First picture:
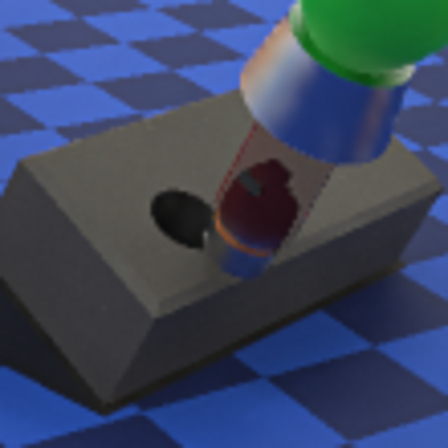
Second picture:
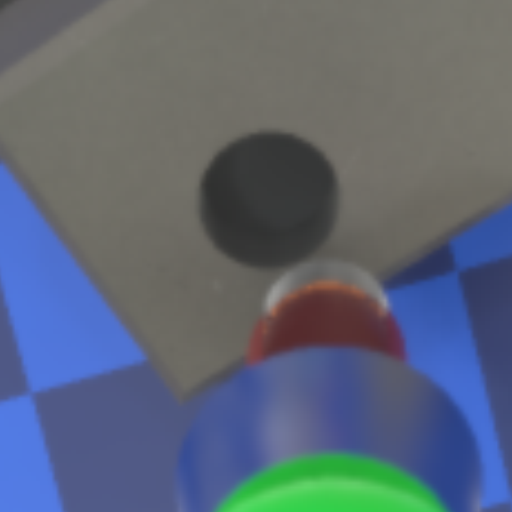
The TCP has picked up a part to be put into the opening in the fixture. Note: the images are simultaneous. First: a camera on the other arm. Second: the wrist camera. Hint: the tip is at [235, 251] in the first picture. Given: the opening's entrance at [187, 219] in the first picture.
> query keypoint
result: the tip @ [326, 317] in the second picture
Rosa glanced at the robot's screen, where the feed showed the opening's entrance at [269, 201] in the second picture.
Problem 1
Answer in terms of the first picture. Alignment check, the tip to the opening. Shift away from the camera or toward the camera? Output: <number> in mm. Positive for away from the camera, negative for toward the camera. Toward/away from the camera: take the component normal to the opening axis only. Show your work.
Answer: The first picture: tip at [235, 251], opening at [187, 219]
The second picture: tip at [326, 317], opening at [269, 201]
Let g be the gap along the axis, d the offset away from the first picture's camera, and s the offset to the right in the first picture
s ≈ 8.0 mm
In the first picture it looks -0.4 mm out along the axis: 0.78 g + 0.62 d - 0.01 s = -0.4
In the second picture it looks 9.0 mm out along the axis: 0.38 g - 0.76 d + 0.53 s = 9.0
Solving: g = 3.3 mm, d = -4.6 mm
So: +4.6
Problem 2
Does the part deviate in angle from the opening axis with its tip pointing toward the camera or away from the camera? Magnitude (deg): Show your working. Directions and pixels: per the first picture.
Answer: If it were straight, the part would be seen about 51° from end-on
It's seen about 50° from end-on
Its tail end leans 51 - 50 = 1° toward the camera, so its tip points away from the camera
So: Away, 1°
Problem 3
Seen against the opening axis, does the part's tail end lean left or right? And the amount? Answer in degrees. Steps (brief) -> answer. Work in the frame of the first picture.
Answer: Tip at [235, 251]
30 mm back along its center line: [324, 90]
If it were straight, that would be at [330, 91]
The difference has a component of 6.2 px left
At about 7.78 px/mm, that's 6.2 / 7.78 = 0.8 mm
Its tail end leans asin(0.8 / 30) = 2° that way, so its tip points right
So: Left, 2°
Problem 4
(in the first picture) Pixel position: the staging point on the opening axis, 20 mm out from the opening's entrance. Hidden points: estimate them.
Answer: [246, 115]
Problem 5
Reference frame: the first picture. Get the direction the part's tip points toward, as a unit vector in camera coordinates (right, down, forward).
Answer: [-0.40, 0.80, 0.44]
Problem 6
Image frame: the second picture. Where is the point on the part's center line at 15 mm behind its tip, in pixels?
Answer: [327, 406]
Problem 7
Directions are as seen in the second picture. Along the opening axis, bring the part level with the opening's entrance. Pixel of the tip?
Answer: [324, 299]
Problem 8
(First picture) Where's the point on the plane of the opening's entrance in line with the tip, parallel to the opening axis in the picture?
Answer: [225, 268]
